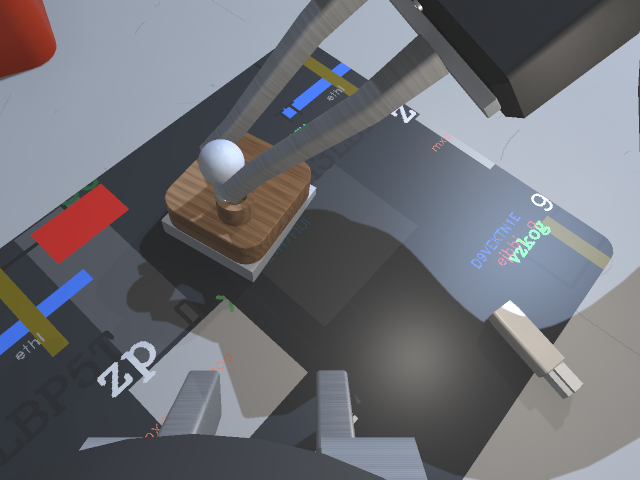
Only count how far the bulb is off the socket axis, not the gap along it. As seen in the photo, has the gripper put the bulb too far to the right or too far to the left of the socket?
It has put it too far to the left.
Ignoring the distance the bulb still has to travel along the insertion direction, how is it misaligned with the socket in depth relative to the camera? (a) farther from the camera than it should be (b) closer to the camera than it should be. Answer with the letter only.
b
